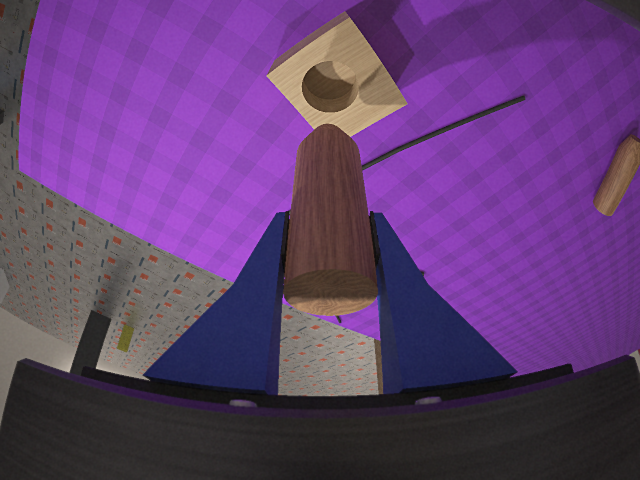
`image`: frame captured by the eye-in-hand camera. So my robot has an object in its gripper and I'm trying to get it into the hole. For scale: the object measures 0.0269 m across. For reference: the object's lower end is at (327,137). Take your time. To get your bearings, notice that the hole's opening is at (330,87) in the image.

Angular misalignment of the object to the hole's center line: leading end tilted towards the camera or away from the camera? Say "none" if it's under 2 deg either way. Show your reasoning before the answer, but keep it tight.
If it were straight, the object would be seen about 29° from end-on
It's seen about 32° from end-on
Its back end leans 32 - 29 = 3° away from the camera, so its leading end points towards the camera
Final answer: Towards

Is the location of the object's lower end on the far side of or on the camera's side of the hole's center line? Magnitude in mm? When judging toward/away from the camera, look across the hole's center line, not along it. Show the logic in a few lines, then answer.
Leading end at (327,137), hole at (330,87)
Gap along the axis ≈ 26.0 mm
Pushed straight in, it lands at (326,114)
Its miss has a component of 26.4 px away from the camera
Scale that way ≈ 1.72 px/mm
Offset = 26.4 / 1.72 = 15.3 mm
Final answer: 15.3 mm to the far side

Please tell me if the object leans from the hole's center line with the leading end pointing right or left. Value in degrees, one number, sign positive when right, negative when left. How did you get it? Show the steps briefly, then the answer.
Leading end at (327,137)
50 mm back along its center line: (329,213)
If it were straight, that would be at (330,208)
The difference has a component of 1.2 px left
At about 2.91 px/mm, that's 1.2 / 2.91 = 0.4 mm
Its back end leans asin(0.4 / 50) = 0° that way
Final answer: 0

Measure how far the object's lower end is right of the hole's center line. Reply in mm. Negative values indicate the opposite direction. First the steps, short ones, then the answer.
Leading end at (327,137), hole at (330,87)
Gap along the axis ≈ 26.0 mm
Pushed straight in, it lands at (326,114)
Its miss has a component of 5.0 px left
Scale that way ≈ 1.92 px/mm
Offset = 5.0 / 1.92 = 2.6 mm
Final answer: -2.6
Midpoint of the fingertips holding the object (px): (329,221)
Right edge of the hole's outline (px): (358,86)
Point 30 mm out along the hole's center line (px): (332,110)
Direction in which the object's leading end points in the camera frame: [0.01, -0.77, 0.63]
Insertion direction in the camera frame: [0.00, -0.74, 0.67]
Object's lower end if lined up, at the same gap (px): (331,106)
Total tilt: 3 deg
